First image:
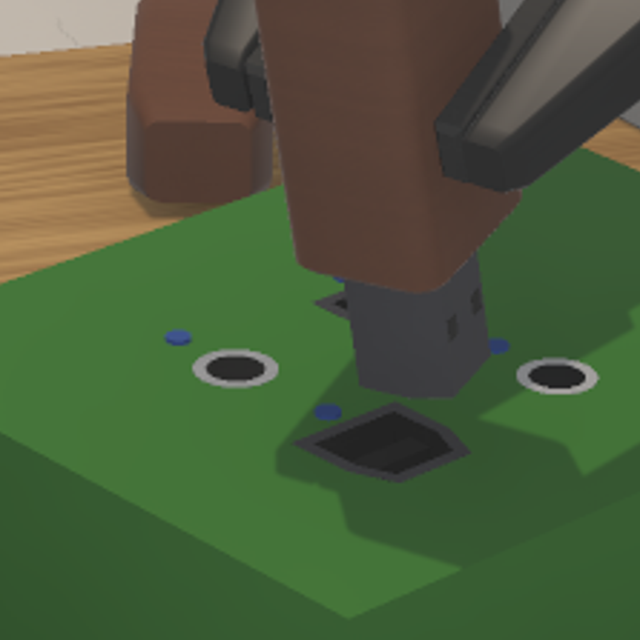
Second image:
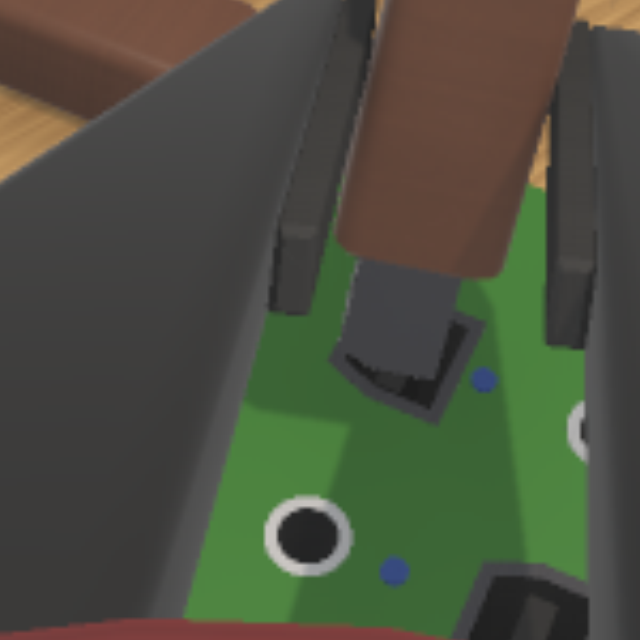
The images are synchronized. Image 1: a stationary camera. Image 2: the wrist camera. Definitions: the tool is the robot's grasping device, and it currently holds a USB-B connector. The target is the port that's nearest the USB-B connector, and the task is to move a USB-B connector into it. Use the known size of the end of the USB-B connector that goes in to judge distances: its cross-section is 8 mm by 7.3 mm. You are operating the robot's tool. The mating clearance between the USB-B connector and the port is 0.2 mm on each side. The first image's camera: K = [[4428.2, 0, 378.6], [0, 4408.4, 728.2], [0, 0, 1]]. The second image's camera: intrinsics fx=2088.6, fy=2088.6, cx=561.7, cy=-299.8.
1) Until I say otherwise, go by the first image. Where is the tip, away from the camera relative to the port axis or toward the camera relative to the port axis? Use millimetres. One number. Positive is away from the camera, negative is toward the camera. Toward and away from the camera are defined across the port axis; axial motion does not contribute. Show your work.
The first image: tip at [429, 369], port at [389, 445]
The second image: tip at [389, 336], port at [404, 349]
Let g be the gap along the axis, d the offset away from the first image's camera, and s the offset to the right in the first image
s ≈ 2.8 mm
In the first image it looks 5.7 mm out along the axis: 0.89 g + 0.45 d = 5.7
In the second image it looks 0.7 mm out along the axis: 0.61 g - 0.67 d - 0.42 s = 0.7
Solving: g = 5.4 mm, d = 2.1 mm
So: +2.1
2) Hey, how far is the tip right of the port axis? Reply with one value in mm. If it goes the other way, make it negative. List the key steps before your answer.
Tip at [429, 369], port at [389, 445]
Gap along the axis ≈ 5.3 mm
Pushed straight in, it lands at [427, 433]
Its miss has a component of 37.9 px right
Scale that way ≈ 13.53 px/mm
Offset = 37.9 / 13.53 = 2.8 mm
So: +2.8
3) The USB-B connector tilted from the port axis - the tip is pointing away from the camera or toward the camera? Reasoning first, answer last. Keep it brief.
If it were straight, the USB-B connector would be seen about 64° from end-on
It's seen about 56° from end-on
Its tail end leans 64 - 56 = 8° toward the camera, so its tip points away from the camera
So: Away
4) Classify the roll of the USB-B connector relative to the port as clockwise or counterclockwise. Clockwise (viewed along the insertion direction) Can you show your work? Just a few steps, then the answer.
Across its tip, its midline runs from [386, 359] to [472, 379]
Matched to the port, that would run from [395, 352] to [464, 386]
So it's rolled about 16° counterclockwise
So: Counterclockwise
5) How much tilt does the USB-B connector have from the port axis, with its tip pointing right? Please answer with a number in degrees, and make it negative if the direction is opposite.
+8
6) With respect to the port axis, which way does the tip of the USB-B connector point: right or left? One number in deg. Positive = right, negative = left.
+8
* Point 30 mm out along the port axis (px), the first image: [400, 65]
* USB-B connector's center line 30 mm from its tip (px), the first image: [379, 15]
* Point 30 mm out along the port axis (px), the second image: [461, 77]
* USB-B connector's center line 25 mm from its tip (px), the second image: [461, 60]
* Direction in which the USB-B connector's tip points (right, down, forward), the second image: [-0.23, 0.89, 0.39]
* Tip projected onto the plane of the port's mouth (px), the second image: [380, 380]
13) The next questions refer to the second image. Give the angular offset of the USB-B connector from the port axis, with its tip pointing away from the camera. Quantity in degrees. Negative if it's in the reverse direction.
-12
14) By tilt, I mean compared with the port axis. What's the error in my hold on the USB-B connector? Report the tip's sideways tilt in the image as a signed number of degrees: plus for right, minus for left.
-2°
